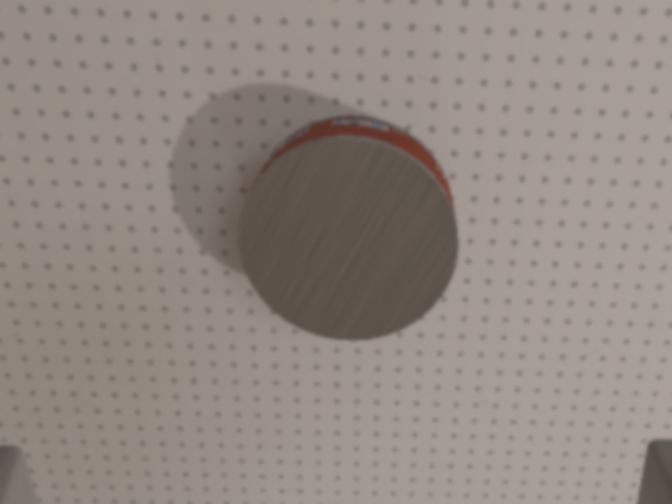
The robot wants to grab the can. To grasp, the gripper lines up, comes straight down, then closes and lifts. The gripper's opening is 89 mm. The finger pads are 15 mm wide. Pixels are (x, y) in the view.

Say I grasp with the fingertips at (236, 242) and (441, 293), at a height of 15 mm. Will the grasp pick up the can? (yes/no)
yes
